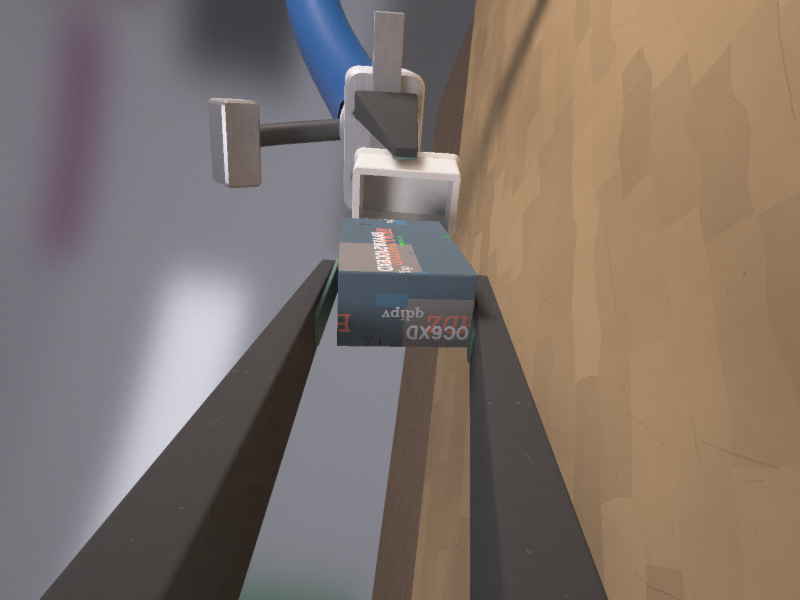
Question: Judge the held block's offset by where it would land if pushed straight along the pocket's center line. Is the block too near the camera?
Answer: No
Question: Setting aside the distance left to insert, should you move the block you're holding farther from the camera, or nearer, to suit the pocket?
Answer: Nearer
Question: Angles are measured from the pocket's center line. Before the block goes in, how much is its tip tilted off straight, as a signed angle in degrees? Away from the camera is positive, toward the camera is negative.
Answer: +8°
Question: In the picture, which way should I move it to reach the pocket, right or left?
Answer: right
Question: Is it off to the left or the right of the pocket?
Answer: left
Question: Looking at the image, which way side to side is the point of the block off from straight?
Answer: Left
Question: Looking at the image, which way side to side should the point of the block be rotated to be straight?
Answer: Right
